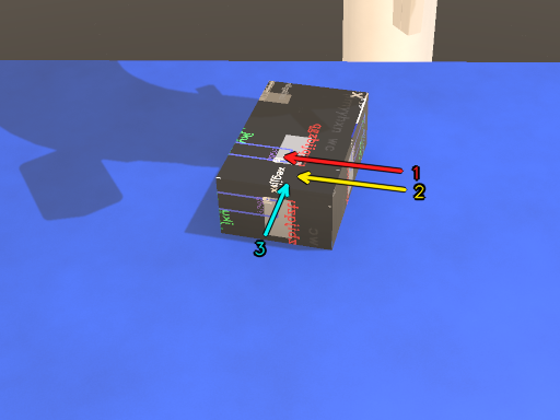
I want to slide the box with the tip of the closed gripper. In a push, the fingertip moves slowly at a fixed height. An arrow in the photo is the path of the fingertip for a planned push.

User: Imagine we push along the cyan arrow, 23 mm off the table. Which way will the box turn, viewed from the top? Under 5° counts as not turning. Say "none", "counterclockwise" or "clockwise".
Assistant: none
